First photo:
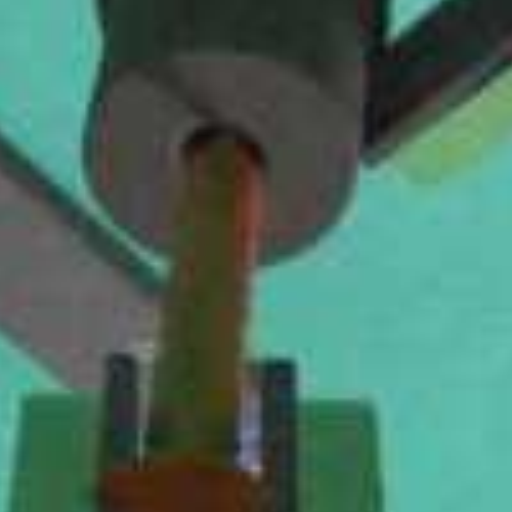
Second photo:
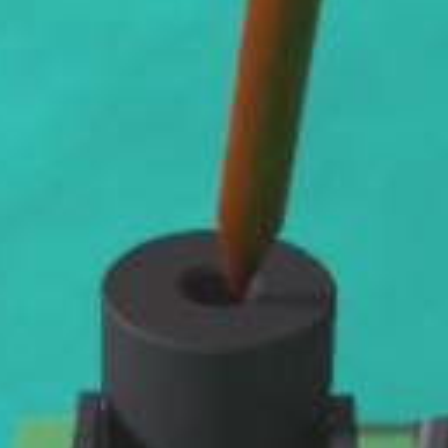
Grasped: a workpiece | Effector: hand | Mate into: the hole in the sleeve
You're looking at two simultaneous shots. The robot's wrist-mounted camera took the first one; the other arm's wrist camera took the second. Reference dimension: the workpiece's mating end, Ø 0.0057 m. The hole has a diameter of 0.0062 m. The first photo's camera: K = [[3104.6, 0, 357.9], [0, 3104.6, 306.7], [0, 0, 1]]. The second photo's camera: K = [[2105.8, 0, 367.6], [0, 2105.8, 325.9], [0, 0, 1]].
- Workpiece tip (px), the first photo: (225, 134)
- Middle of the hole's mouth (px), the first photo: (219, 163)
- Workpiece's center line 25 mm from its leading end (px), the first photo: (208, 287)
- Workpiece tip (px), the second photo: (237, 296)
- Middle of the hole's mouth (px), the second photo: (219, 284)
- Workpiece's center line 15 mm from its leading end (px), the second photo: (259, 154)
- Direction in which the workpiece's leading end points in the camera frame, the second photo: [-0.16, 0.75, 0.64]
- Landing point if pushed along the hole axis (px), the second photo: (237, 298)
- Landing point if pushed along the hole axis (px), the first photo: (225, 132)
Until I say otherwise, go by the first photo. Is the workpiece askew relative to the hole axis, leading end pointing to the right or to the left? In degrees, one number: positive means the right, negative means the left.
-1
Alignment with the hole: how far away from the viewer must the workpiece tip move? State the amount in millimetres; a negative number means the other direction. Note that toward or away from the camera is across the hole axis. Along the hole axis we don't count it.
2.7
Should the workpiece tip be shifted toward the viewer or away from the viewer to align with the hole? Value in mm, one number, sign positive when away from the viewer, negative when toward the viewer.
2.7
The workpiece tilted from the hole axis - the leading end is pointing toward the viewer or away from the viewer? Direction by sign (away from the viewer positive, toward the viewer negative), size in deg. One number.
10
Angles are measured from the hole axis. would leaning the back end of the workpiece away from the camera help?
yes
